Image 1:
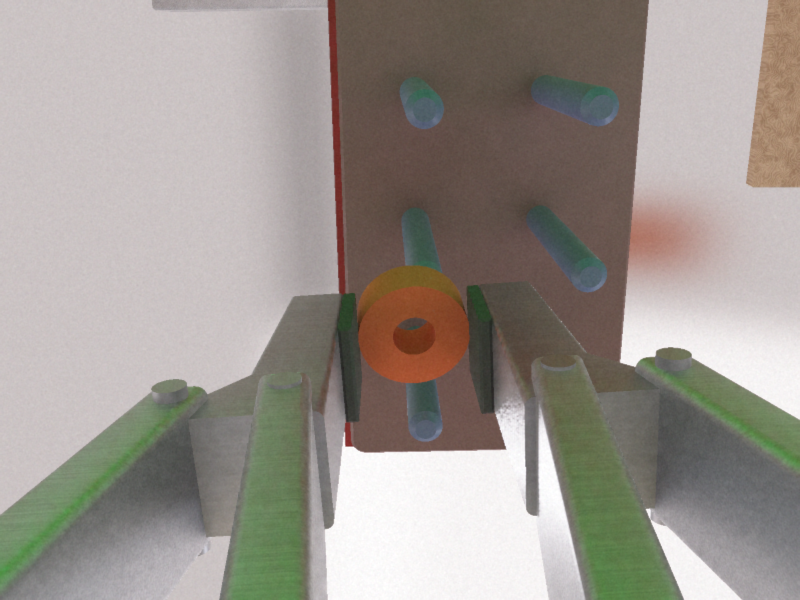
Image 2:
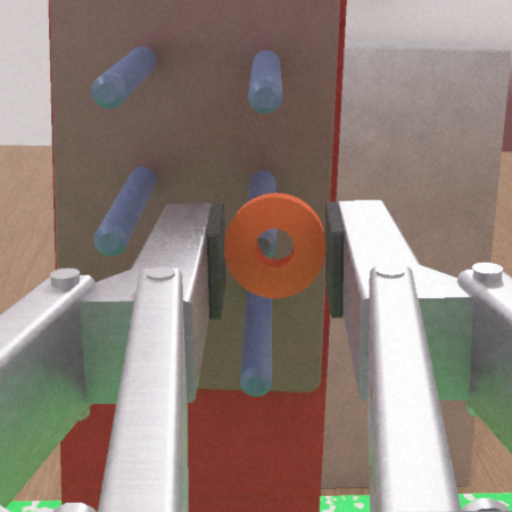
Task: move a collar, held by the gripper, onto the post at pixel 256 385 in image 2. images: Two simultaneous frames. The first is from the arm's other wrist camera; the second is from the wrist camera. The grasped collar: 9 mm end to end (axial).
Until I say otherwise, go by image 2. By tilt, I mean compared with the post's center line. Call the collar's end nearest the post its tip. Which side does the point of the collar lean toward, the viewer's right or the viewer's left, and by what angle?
The viewer's right, 3°

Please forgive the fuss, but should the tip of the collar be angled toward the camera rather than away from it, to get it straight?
Yes

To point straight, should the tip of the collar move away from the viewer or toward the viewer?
toward

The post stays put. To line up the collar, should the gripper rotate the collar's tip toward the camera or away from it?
Rotate the tip 10° toward the camera.

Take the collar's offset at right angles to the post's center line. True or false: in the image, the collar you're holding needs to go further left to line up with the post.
True

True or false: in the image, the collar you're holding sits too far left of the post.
False

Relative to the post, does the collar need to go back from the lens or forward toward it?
Back from the lens, 38.6 mm.

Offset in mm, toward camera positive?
38.6 mm

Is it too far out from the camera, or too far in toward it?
Too far in toward the camera, 38.6 mm.
